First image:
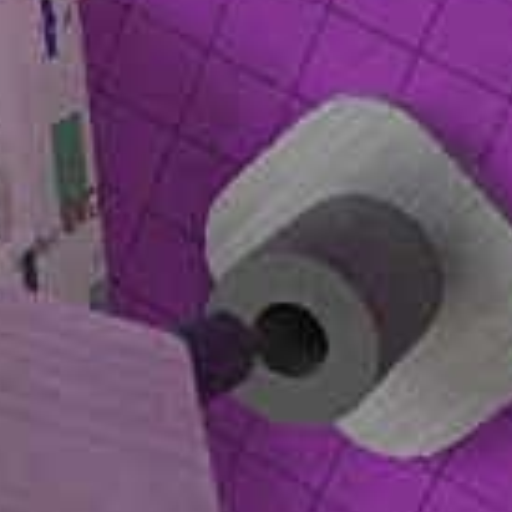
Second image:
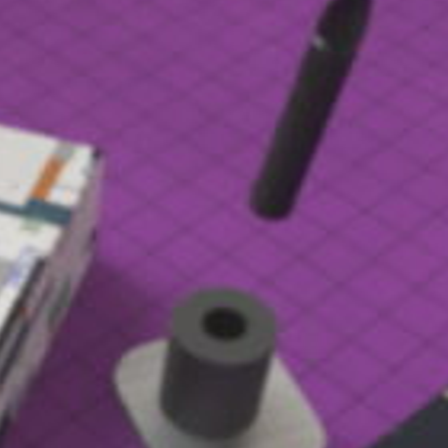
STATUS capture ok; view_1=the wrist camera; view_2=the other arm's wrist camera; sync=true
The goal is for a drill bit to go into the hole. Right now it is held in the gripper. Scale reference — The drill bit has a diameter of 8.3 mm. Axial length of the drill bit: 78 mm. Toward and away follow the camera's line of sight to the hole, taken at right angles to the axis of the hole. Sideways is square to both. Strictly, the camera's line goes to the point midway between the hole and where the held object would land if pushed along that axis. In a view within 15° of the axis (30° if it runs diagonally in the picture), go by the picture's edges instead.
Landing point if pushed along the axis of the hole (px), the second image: (247, 300)
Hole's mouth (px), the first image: (289, 340)
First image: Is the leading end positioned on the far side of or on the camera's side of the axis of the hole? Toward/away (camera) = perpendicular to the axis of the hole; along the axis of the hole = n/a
Camera's side
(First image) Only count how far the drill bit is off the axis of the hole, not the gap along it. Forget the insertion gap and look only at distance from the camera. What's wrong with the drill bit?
Too close to the camera.
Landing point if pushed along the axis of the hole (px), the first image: (305, 275)
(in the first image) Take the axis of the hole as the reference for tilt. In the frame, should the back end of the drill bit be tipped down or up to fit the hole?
down
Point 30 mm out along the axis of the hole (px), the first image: (179, 442)
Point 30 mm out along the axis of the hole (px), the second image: (248, 209)
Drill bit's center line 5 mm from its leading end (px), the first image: (206, 356)
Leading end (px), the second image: (267, 211)
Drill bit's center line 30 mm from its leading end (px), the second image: (325, 65)
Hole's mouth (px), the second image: (224, 324)
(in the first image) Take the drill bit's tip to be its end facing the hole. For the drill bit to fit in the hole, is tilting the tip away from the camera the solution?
No
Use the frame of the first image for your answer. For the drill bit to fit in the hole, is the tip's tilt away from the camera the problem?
Yes
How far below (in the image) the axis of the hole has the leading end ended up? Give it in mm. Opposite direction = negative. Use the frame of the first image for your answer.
-4
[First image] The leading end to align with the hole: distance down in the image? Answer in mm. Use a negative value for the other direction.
4
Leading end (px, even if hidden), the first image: (221, 349)
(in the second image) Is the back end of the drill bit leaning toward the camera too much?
No
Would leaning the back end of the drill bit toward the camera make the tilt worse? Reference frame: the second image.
No
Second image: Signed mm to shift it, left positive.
3 mm
